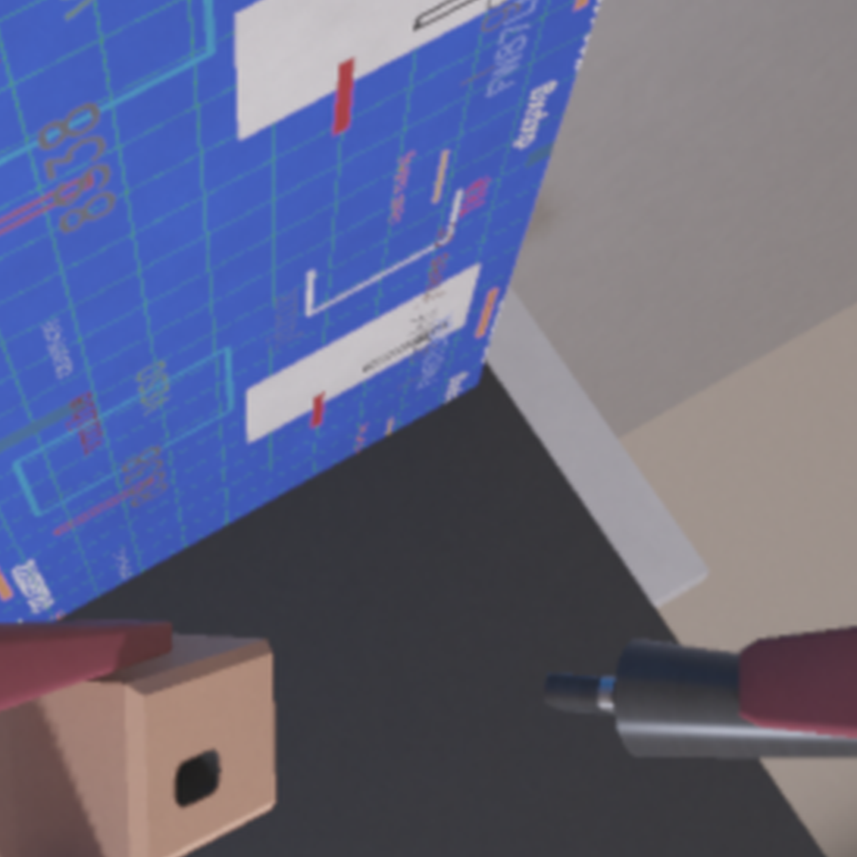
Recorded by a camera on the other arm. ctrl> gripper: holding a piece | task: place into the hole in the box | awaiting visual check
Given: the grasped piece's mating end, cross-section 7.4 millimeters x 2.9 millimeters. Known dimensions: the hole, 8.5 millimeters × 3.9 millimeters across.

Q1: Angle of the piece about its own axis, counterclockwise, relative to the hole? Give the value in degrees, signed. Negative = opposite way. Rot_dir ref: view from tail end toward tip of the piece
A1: -18

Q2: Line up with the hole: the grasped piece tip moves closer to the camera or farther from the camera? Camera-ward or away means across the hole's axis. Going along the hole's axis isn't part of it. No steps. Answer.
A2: closer

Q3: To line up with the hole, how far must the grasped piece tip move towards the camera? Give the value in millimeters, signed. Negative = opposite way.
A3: 17

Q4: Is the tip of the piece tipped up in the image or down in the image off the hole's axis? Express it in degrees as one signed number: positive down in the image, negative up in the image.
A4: 0

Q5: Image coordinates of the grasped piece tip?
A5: x=555, y=692

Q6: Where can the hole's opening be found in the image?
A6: x=198, y=778

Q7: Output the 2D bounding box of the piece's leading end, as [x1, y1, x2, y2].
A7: [543, 673, 566, 710]

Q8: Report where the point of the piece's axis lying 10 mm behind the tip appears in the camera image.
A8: x=662, y=699

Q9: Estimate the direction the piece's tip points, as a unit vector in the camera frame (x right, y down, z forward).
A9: [-0.87, -0.03, 0.48]

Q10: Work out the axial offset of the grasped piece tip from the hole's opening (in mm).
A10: 28

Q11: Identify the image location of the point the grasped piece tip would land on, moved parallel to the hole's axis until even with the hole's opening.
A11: x=288, y=674
